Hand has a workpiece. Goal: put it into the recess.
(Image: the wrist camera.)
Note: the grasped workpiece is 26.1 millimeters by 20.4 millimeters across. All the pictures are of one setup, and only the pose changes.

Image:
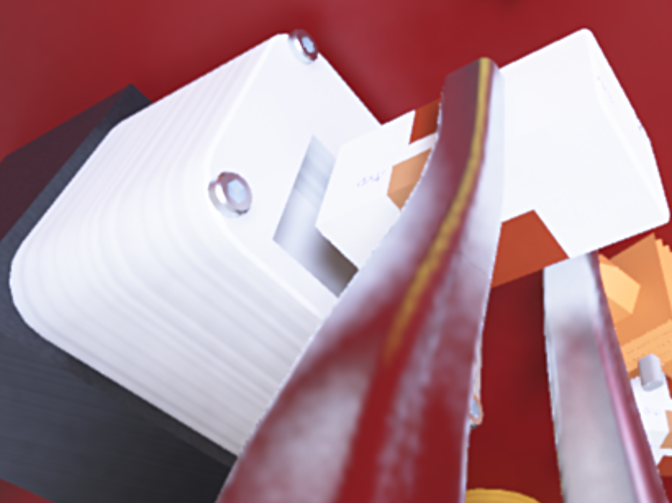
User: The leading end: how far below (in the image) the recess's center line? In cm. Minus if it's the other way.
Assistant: 0.00
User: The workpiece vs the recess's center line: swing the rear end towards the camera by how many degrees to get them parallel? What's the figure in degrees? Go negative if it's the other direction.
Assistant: 0
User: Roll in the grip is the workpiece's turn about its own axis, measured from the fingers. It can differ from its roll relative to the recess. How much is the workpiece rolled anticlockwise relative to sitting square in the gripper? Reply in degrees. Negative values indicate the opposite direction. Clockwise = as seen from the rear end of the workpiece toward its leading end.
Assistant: 0
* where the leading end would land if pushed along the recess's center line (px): (354, 240)

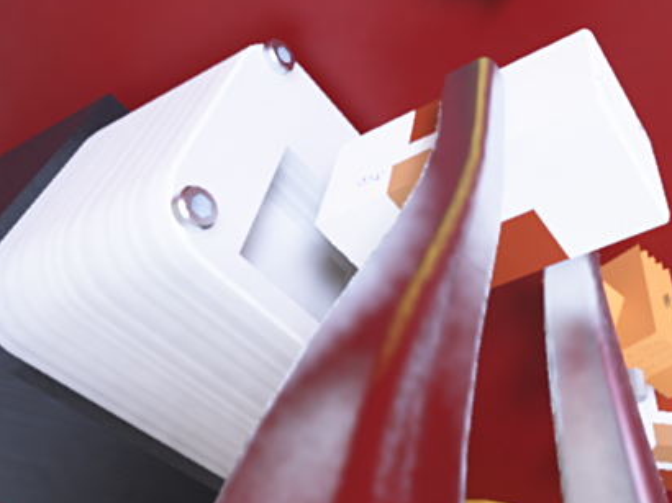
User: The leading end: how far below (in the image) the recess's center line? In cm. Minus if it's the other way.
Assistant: -0.03
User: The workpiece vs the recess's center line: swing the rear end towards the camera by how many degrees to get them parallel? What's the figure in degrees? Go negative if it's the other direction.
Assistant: 0
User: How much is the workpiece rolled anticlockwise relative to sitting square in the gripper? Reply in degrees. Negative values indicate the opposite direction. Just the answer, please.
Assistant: 0
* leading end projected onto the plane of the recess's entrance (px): (335, 248)

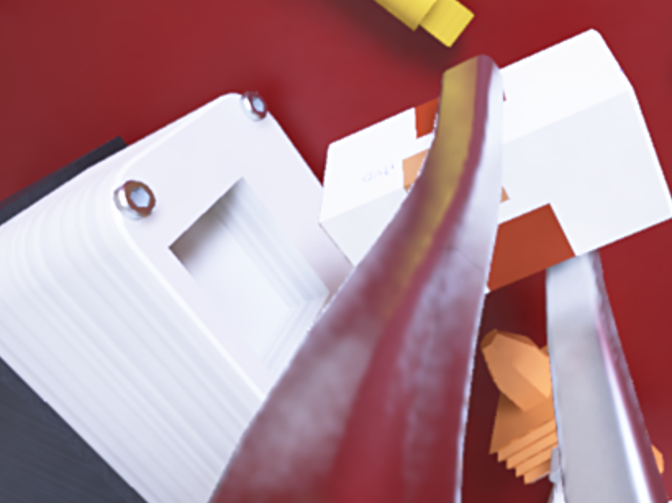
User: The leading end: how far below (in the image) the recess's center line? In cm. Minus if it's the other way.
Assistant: 0.14
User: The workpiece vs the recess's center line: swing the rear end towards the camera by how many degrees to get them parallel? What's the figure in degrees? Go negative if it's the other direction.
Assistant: 12
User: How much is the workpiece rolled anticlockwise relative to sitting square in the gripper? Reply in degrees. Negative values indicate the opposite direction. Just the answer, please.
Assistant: 1
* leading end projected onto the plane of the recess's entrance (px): (223, 296)

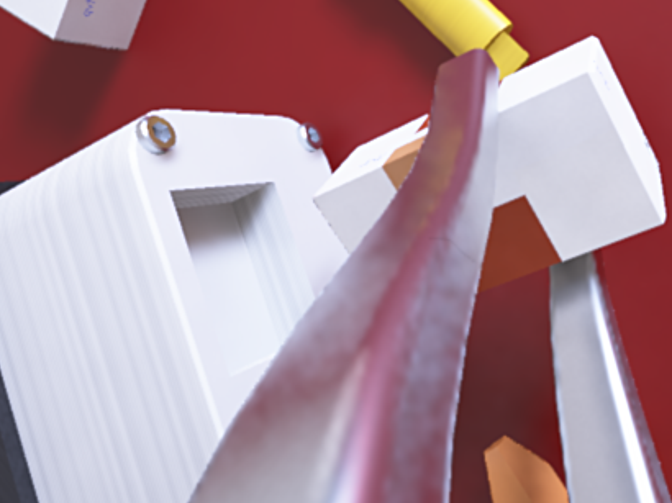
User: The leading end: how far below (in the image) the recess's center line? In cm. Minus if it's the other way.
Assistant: 0.28
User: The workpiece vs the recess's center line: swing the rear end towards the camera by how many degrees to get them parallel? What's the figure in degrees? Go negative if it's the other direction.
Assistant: 0
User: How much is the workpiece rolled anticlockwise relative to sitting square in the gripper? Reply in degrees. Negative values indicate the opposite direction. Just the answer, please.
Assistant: -17
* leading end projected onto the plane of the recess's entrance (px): (272, 276)

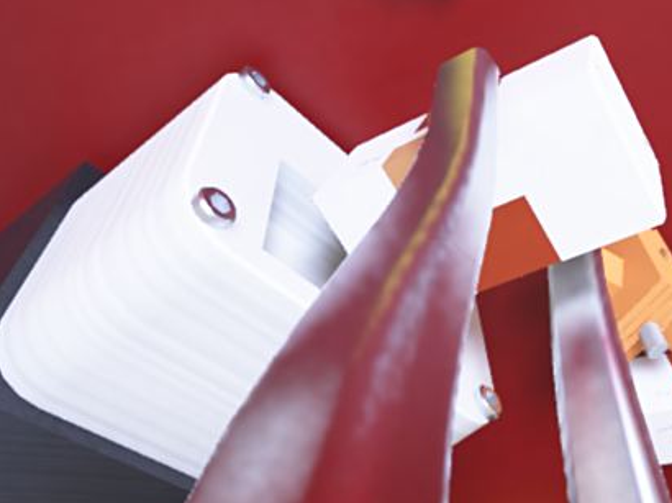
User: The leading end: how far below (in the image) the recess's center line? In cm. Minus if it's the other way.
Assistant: 0.07
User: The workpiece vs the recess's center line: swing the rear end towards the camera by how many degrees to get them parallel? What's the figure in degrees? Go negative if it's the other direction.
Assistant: -8
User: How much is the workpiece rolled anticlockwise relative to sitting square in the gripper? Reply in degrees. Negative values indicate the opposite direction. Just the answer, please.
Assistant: -17
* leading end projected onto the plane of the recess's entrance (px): (340, 256)

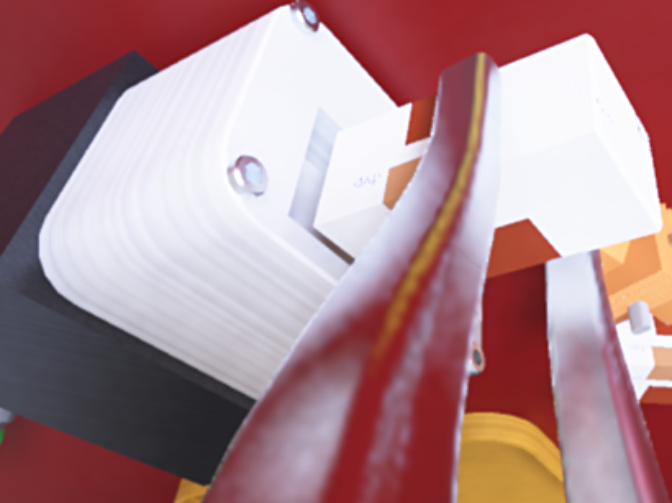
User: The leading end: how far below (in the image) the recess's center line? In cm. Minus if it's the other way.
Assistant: 0.23
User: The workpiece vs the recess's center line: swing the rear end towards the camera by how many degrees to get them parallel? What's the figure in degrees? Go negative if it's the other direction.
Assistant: -2
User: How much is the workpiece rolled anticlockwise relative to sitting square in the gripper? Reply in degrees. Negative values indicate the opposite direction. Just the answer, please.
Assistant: 8
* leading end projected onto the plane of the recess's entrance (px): (354, 224)

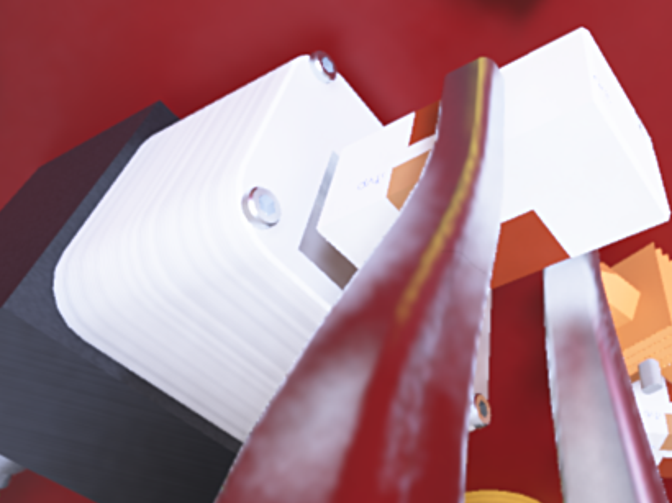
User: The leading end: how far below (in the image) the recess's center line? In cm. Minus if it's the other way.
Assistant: -0.23
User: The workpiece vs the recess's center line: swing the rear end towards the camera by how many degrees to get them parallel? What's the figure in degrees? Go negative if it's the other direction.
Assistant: -1
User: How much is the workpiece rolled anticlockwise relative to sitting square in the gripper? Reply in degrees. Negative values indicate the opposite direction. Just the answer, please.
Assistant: 0
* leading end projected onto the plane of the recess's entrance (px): (346, 246)

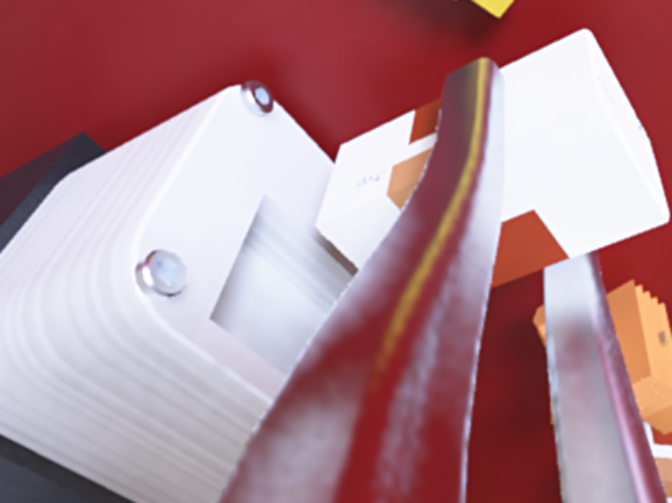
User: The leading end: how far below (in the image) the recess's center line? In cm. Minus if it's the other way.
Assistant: -0.75
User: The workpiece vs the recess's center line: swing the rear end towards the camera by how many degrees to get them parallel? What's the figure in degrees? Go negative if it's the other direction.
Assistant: 0
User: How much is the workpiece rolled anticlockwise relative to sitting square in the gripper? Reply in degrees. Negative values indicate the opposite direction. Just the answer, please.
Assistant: 0
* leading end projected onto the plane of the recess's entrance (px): (319, 255)
